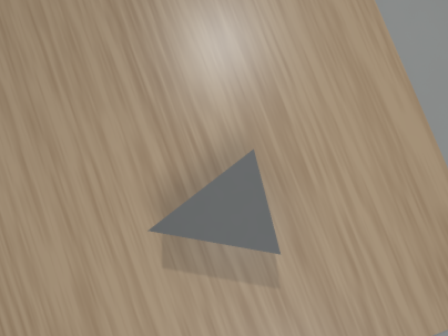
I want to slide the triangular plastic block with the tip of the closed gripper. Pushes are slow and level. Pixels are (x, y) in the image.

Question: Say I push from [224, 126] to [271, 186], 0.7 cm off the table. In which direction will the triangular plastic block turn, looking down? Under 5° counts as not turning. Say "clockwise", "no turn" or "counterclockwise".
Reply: clockwise
